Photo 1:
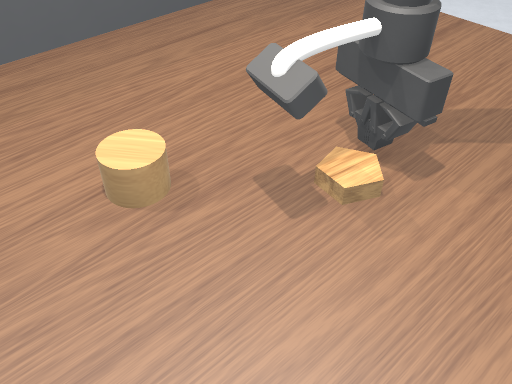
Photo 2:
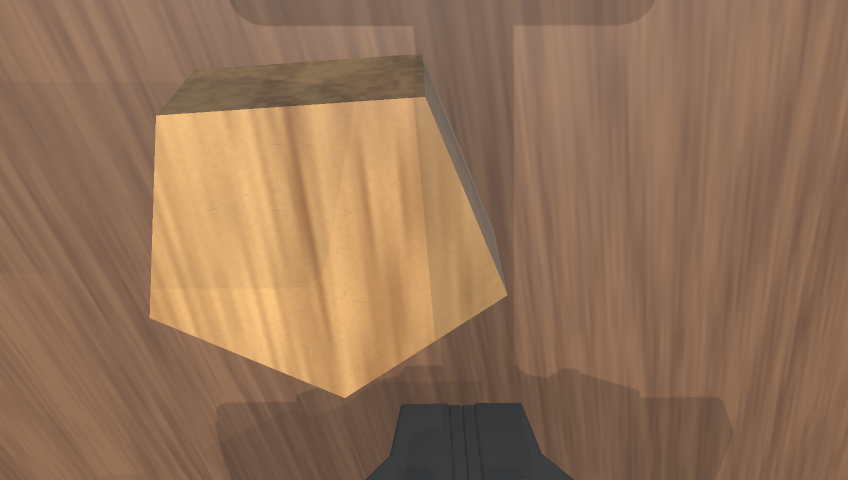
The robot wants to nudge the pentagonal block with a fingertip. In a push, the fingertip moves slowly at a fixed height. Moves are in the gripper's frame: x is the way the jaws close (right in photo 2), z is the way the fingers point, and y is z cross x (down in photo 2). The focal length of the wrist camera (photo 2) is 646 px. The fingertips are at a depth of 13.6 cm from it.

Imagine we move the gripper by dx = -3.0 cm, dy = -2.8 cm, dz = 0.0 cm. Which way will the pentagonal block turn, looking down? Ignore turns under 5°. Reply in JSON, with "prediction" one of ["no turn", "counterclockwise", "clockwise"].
{"prediction": "clockwise"}

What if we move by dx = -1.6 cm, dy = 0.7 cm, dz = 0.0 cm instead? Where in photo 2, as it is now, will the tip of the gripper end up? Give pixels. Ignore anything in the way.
(382, 465)
